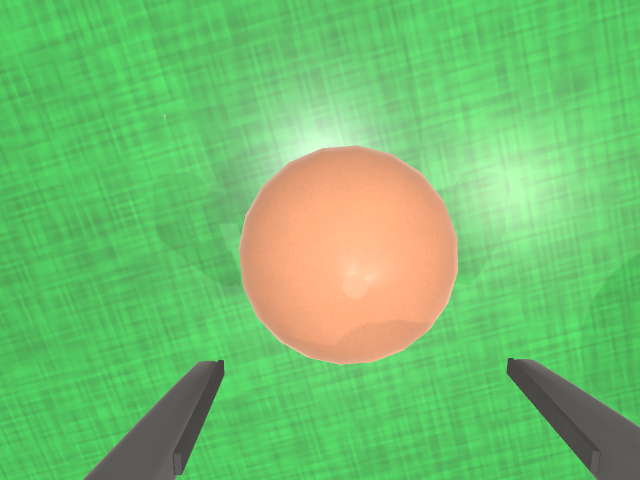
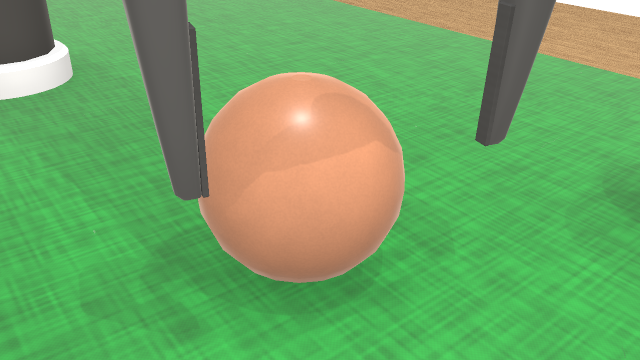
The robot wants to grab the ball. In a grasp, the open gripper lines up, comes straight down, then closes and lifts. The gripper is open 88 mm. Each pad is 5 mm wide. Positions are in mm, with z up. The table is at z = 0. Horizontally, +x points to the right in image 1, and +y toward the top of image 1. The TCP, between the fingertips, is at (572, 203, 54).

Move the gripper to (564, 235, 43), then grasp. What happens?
It's held firmly, and lifts cleanly.

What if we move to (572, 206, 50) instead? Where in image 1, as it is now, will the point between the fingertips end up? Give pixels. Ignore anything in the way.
(364, 351)

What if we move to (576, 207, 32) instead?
(368, 325)

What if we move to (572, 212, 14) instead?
(355, 297)
